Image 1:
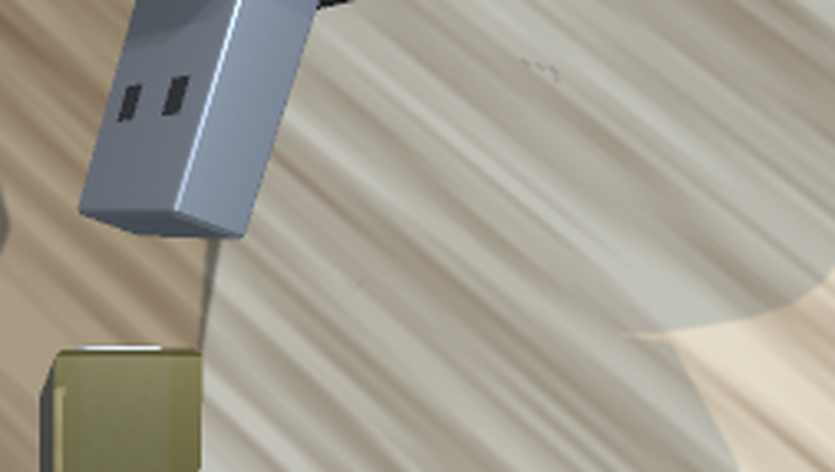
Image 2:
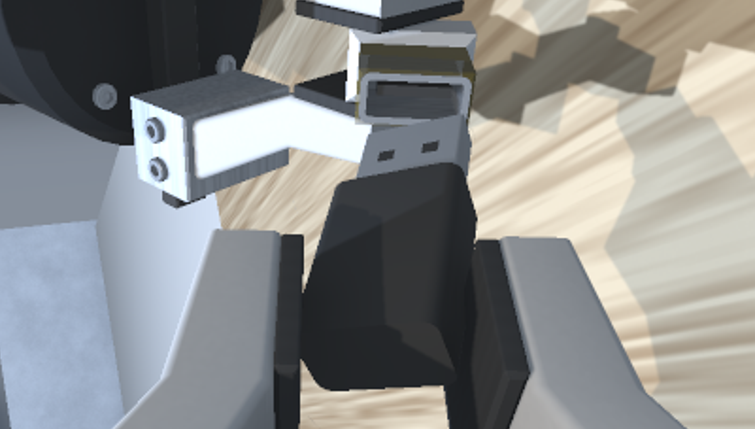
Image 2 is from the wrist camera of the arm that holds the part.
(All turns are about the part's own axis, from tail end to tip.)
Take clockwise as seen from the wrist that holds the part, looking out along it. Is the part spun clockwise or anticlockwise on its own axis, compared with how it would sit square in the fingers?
Anticlockwise
